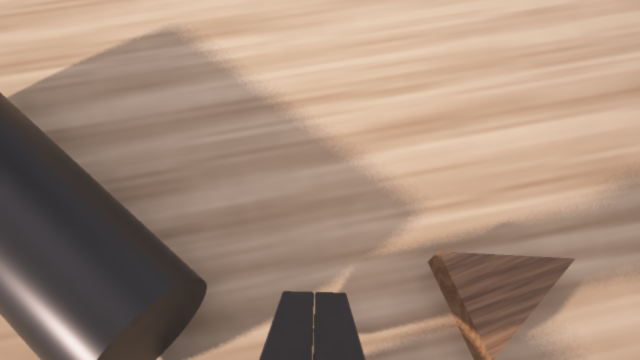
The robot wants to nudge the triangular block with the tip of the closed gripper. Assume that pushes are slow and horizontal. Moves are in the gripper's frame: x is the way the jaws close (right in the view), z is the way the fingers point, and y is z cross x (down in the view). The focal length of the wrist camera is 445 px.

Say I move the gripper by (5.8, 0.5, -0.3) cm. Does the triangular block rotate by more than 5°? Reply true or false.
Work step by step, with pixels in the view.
The push goes from (313, 320) to (518, 345).
In the view, it goes mostly right.
The center of mass is at (493, 292).
The push's line passes below the center of mass.
Pushing right, below the center of mass, turns it counterclockwise.
Answer: true

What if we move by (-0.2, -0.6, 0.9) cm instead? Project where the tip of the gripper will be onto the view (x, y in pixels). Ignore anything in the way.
(308, 290)

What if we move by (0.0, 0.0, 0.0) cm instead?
(313, 321)

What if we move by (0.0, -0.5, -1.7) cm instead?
(313, 326)
